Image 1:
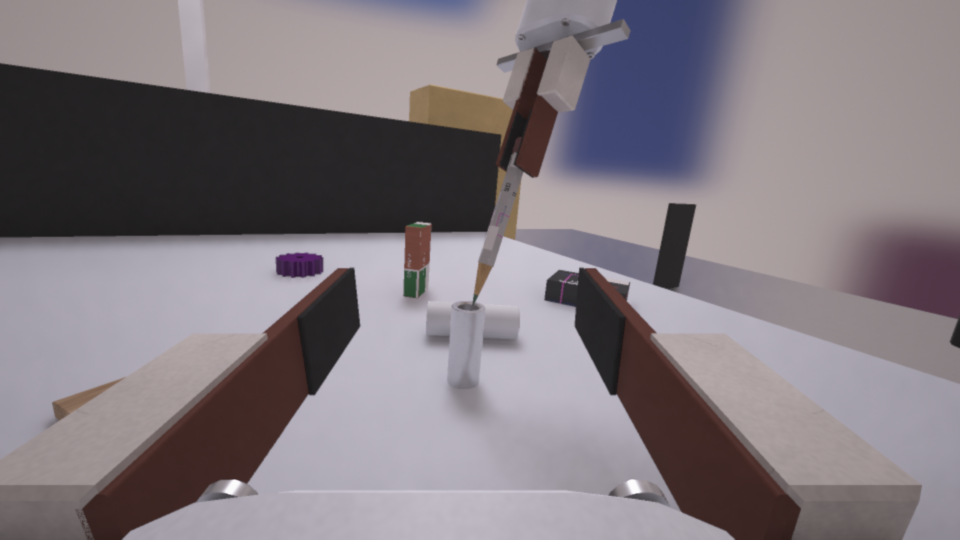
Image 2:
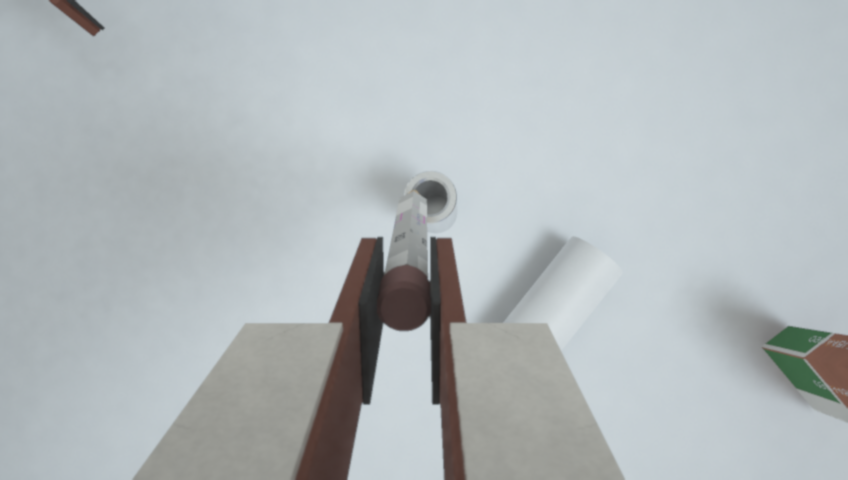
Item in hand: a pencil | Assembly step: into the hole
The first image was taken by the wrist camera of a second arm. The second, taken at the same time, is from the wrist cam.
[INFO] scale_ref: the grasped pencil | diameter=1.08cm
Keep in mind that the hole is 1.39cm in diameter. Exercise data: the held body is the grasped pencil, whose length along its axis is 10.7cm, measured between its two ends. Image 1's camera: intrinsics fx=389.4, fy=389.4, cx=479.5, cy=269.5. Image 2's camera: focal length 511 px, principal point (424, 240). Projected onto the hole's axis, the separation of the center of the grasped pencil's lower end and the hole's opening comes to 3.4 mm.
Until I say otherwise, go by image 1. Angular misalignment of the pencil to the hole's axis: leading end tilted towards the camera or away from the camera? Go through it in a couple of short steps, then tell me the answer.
If it were straight, the pencil would be seen about 71° from end-on
It's seen about 88° from end-on
Its upper end leans 88 - 71 = 17° away from the camera, so its leading end points towards the camera
Answer: towards
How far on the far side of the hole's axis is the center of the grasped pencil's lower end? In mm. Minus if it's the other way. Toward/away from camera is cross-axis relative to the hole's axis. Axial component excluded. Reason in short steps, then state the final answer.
Leading end at (473, 304), hole at (468, 306)
Gap along the axis ≈ 3.4 mm
Pushed straight in, it lands at (472, 309)
Its miss has a component of 3.3 px towards the camera
Scale that way ≈ 0.55 px/mm
Offset = 3.3 / 0.55 = 6.0 mm
Answer: -6.0
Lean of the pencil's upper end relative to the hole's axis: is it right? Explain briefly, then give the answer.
Leading end at (473, 304)
50 mm back along its center line: (497, 226)
If it were straight, that would be at (479, 222)
The difference has a component of 19.1 px right
At about 1.68 px/mm, that's 19.1 / 1.68 = 11.4 mm
Its upper end leans asin(11.4 / 50) = 13° that way, so its leading end points left
Answer: yes
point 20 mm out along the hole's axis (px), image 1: (471, 275)
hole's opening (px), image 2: (430, 196)
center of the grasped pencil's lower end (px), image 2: (414, 190)
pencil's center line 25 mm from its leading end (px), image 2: (412, 205)
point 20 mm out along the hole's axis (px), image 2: (427, 188)
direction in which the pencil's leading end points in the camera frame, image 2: [0.00, -0.30, 0.95]
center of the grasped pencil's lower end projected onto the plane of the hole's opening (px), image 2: (414, 191)
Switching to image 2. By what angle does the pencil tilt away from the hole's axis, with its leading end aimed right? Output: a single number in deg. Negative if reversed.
-4
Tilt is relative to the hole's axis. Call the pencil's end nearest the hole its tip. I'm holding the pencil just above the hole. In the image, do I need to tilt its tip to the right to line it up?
Yes
